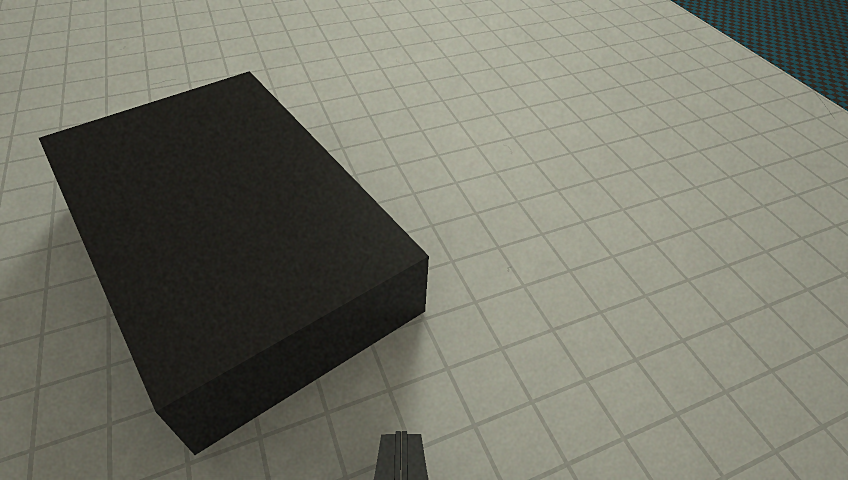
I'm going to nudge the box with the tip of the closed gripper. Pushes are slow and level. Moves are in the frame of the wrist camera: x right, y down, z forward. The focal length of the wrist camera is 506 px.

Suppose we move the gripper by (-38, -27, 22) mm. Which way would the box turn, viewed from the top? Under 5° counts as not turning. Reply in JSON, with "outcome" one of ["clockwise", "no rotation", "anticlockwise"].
{"outcome": "no rotation"}

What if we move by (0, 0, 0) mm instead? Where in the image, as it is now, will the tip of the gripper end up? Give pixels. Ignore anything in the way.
(401, 448)

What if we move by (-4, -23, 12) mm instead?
(387, 351)
